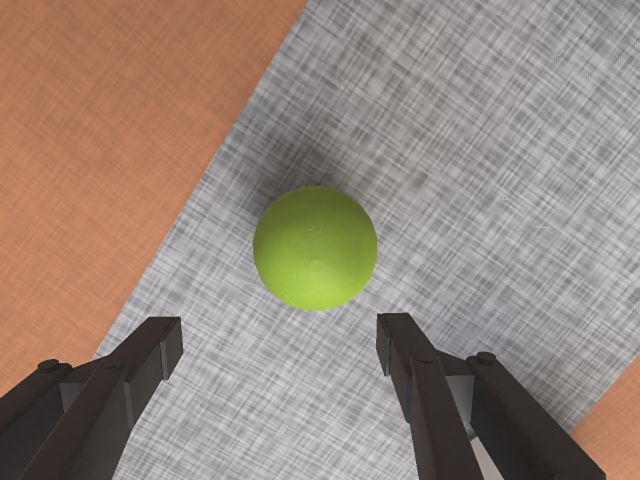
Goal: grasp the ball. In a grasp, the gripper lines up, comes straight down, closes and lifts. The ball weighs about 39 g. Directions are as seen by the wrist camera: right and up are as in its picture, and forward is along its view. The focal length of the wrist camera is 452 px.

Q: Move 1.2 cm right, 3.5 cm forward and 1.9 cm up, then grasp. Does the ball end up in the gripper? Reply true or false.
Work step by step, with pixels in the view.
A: Open fingertips: (238, 267) and (395, 265)
Their height above the table: 2.7 cm
Way in: clear.
The fingers overlap it by 2.3 cm from their tips.
Width at the pads: 4.8 cm
Once gripped, the pads press on it about 10° from head-on.
Weight: about 39 g
Center of mass: (315, 248), 0.7 cm horizontally from the middle of where it's gripped
The pads can hold that.
Answer: true
